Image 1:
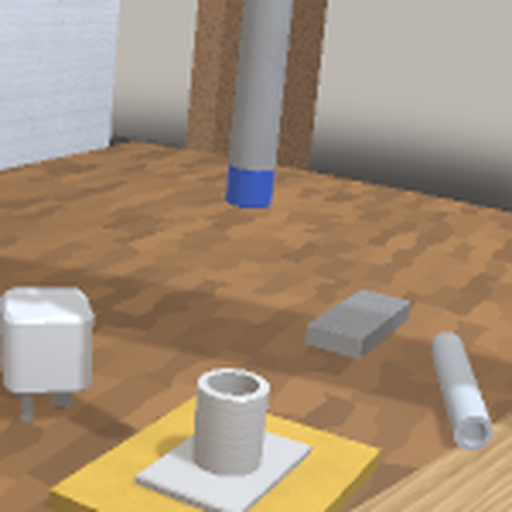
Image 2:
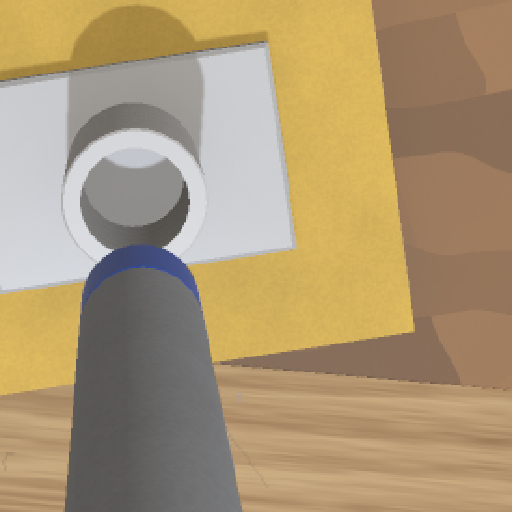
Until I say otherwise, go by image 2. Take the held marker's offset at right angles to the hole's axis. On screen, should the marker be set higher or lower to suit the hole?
lower
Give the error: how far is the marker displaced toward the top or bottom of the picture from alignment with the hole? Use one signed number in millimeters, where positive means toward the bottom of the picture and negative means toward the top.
-0.8 mm
